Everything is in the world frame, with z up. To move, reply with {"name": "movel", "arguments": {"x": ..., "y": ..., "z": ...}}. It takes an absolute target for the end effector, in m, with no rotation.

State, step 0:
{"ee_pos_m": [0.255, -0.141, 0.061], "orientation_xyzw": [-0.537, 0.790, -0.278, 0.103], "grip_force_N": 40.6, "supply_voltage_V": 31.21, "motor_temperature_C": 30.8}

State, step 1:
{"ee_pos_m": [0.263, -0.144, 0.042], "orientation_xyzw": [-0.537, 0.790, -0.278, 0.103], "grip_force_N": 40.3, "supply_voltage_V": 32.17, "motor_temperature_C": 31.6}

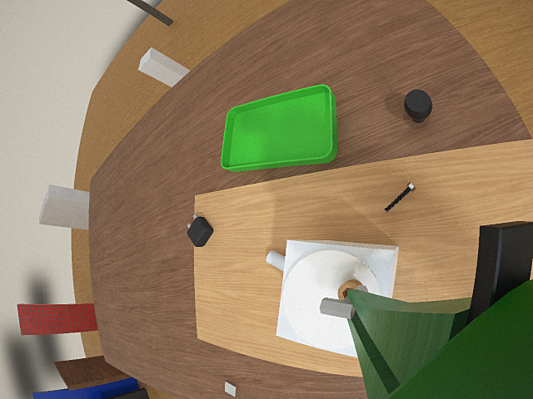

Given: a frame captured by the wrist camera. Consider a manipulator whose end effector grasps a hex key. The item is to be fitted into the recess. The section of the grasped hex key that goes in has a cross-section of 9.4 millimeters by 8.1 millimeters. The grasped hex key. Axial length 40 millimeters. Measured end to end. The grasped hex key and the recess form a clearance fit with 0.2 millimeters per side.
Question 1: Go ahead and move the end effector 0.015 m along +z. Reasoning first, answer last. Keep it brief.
Now at [0.263, -0.144, 0.042]
Move by [0.000, 0.000, 0.015]
x: 0.263 + 0.000 = 0.263
y: -0.144 + 0.000 = -0.144
z: 0.042 + 0.015 = 0.057
So: {"name": "movel", "arguments": {"x": 0.263, "y": -0.144, "z": 0.057}}
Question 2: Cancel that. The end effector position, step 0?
[0.255, -0.141, 0.061]
